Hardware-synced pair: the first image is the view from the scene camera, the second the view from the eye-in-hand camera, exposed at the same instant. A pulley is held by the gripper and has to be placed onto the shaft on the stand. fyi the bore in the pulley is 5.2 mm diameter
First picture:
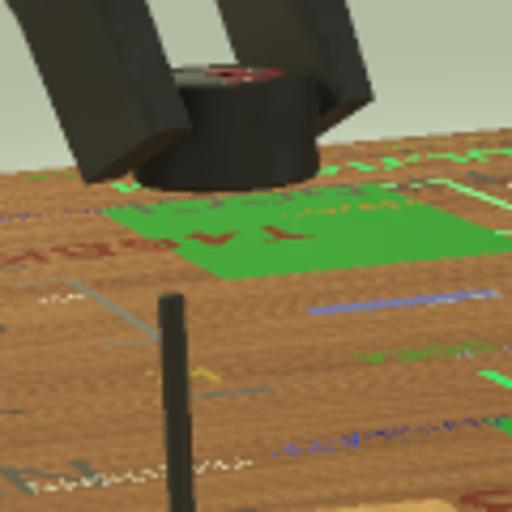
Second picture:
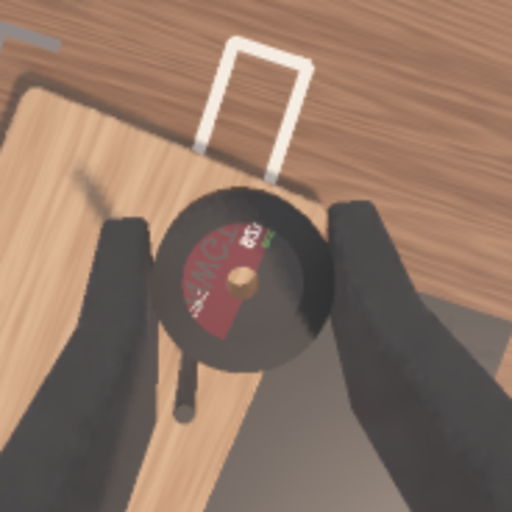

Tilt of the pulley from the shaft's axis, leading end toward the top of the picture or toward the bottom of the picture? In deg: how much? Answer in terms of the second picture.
0°
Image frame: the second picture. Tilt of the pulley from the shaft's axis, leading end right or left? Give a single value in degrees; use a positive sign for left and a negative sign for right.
0
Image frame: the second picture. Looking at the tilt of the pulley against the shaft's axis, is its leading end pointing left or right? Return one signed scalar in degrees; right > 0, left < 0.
0
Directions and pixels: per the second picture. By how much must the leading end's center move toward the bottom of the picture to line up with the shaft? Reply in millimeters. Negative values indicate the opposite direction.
32.9
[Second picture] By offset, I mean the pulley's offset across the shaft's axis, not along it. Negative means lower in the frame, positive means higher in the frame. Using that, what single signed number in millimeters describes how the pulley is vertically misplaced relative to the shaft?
+32.9 mm
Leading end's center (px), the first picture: [226, 179]
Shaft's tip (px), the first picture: [170, 294]
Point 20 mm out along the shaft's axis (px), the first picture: [164, 174]
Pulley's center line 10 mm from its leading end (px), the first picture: [223, 114]
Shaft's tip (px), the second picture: [184, 414]
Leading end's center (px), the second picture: [239, 270]
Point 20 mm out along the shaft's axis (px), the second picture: [181, 444]
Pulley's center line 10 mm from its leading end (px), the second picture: [241, 278]
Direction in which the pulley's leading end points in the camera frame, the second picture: [0.03, -0.12, 0.99]
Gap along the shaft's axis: 23.8 mm
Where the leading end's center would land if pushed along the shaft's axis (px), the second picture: [236, 254]
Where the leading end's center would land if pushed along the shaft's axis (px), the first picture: [233, 329]
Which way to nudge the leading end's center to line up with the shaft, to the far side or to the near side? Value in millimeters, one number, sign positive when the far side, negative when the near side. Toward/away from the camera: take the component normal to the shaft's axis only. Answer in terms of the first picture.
33.0
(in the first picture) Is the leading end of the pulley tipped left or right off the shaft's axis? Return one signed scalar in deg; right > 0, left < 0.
0
